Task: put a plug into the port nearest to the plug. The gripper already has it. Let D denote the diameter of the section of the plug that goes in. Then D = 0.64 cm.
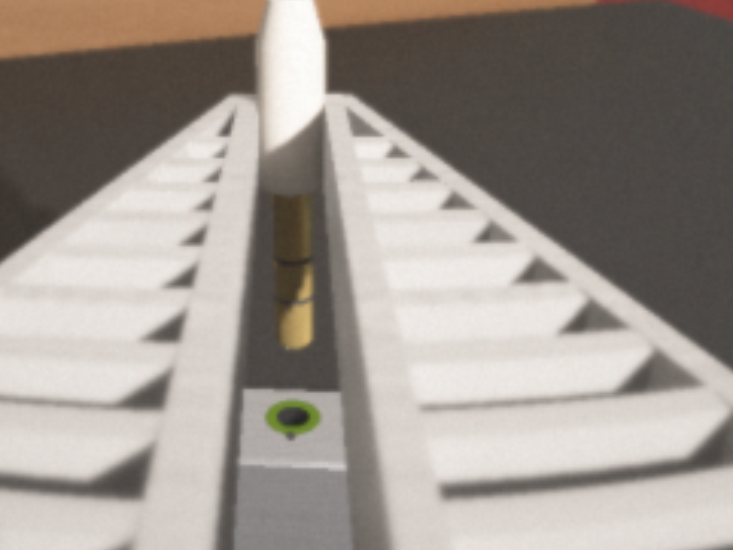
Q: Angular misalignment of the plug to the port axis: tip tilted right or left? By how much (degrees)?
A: Right, 0.9°
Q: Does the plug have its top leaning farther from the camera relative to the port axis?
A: Yes
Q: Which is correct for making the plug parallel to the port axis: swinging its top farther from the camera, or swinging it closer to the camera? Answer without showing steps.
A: Closer
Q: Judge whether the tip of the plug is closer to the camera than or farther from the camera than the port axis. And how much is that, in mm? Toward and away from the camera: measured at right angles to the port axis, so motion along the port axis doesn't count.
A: Closer, 7.0 mm
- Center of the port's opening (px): (293, 417)
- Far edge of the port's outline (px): (293, 406)
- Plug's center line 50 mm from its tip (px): (290, 65)
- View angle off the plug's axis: 60.3°
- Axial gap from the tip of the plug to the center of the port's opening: 23.5 mm
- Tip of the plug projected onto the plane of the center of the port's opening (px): (294, 440)
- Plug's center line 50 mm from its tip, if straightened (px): (294, 73)
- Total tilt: 5.6°
